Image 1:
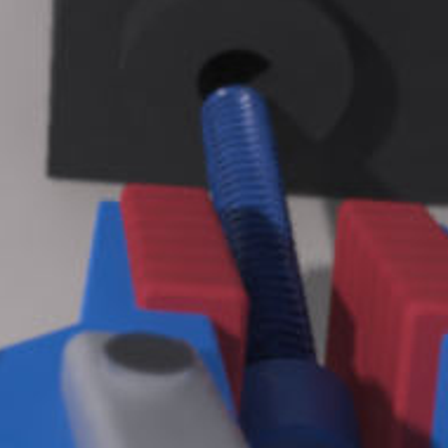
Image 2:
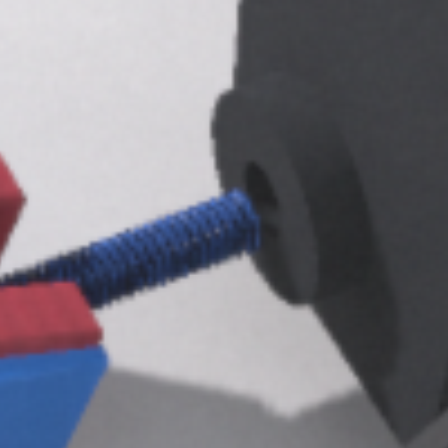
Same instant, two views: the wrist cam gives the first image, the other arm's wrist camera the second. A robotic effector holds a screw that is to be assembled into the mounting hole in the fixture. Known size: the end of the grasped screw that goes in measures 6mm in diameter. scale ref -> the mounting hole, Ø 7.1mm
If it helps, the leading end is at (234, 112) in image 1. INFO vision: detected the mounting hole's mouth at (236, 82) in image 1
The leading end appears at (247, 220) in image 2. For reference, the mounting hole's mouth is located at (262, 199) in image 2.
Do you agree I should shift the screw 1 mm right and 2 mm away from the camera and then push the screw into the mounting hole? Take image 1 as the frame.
No. That move goes the wrong way. Move the screw 1 mm right and 2 mm toward the camera. Then guide it straight in.
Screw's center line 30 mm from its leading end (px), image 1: (280, 392)
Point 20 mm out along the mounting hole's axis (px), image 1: (264, 245)
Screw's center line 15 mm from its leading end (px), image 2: (93, 276)
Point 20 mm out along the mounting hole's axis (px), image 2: (55, 275)
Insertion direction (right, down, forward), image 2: [0.92, -0.34, 0.21]
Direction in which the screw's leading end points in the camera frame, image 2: [0.92, -0.34, 0.21]
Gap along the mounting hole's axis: 1 mm
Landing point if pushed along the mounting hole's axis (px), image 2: (261, 214)
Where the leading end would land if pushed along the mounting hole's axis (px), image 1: (233, 102)
